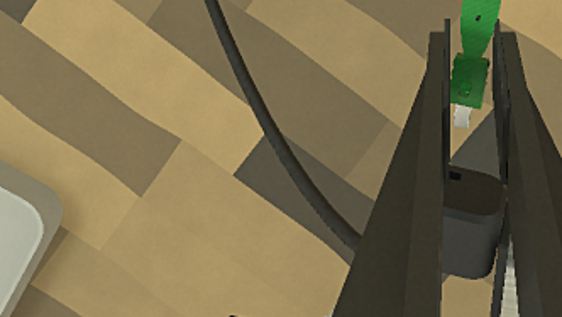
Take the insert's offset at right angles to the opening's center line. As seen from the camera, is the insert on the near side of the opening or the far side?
far

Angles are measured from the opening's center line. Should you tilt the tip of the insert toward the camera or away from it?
away

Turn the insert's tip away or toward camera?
away
